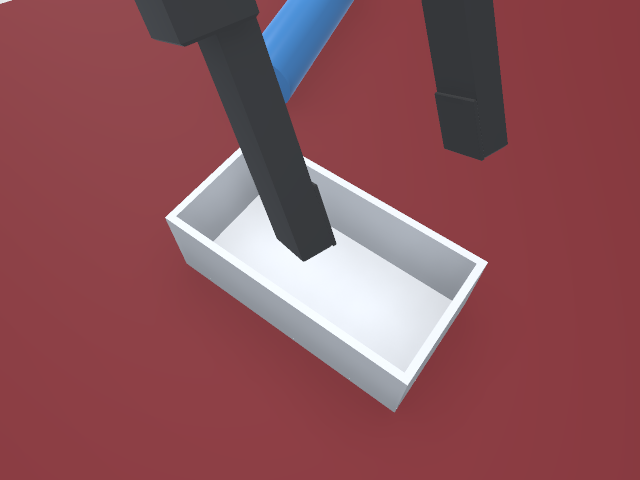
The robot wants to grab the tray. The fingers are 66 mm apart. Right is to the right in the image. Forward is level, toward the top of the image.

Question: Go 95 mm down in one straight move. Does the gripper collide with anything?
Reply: Yes.
